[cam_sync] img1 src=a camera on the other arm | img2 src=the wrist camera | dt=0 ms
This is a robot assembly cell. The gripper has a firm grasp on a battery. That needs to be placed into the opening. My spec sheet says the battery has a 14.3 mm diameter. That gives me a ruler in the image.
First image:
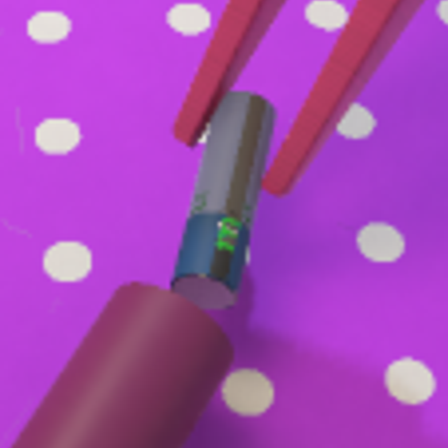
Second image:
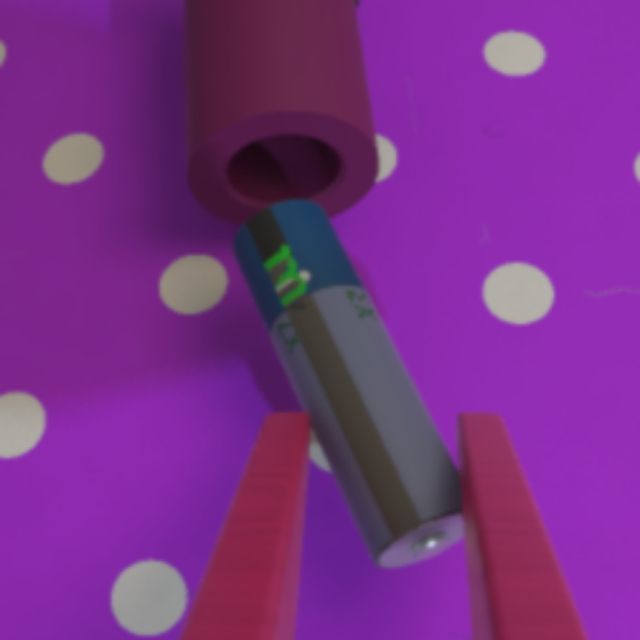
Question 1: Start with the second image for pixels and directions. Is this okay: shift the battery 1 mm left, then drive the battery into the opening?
No. That move goes the wrong way. Swing the battery's tail end 17° left, pivoting on its tip. Move the battery 1 mm right. Then slide it straight in.

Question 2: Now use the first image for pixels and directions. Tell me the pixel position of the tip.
[203, 293]

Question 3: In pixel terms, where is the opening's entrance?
[172, 328]

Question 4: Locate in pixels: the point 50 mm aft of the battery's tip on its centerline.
[245, 110]

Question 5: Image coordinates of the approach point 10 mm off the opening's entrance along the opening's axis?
[196, 292]

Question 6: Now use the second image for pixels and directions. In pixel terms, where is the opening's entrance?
[283, 174]

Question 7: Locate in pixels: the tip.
[278, 232]

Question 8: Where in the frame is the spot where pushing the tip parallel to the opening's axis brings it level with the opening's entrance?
[273, 173]

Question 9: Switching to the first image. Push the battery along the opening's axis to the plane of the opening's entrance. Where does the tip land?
[179, 331]
